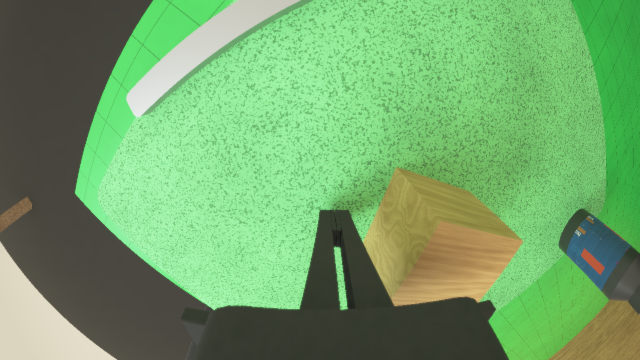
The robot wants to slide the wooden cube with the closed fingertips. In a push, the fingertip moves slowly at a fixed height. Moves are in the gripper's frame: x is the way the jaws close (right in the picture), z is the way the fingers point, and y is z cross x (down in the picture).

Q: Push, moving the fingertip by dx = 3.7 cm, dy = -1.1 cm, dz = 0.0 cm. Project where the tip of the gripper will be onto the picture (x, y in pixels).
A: (398, 200)

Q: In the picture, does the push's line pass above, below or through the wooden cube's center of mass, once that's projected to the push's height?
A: Above it

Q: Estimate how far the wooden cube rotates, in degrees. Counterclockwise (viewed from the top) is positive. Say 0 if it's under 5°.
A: -18

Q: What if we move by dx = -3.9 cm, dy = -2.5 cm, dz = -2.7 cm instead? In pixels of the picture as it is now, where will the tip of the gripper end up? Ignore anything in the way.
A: (250, 200)
